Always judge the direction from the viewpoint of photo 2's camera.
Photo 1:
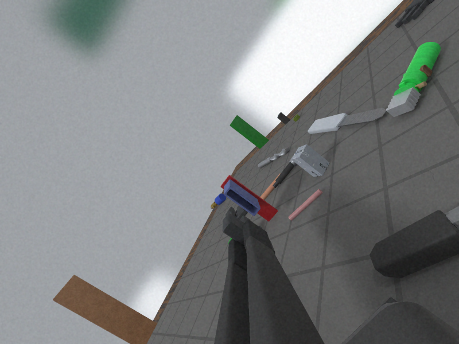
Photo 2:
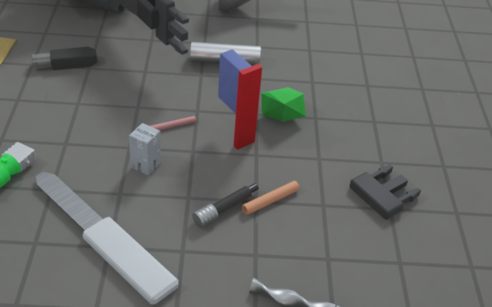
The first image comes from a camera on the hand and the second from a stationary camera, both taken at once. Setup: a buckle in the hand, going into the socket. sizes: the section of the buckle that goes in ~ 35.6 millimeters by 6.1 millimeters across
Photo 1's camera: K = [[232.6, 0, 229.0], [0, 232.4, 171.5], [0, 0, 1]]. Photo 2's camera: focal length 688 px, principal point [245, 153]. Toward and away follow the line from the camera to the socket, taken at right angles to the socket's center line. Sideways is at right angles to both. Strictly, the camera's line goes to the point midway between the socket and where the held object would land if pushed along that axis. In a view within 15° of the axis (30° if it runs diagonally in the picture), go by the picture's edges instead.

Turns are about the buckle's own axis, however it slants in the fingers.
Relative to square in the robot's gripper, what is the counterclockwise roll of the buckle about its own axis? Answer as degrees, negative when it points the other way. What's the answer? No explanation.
0
